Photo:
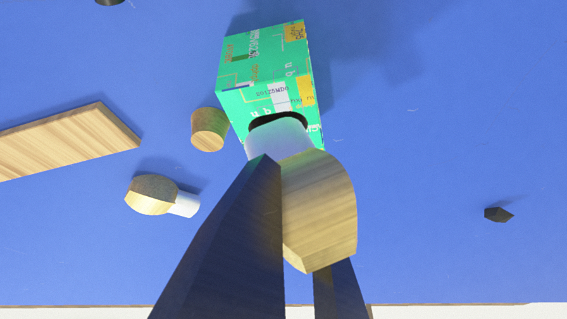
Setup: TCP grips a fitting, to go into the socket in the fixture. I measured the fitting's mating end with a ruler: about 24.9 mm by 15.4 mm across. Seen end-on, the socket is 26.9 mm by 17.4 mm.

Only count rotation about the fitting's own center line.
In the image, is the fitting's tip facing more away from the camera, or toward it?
Away
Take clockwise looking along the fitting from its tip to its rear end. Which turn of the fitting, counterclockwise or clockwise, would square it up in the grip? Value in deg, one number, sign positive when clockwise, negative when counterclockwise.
+24
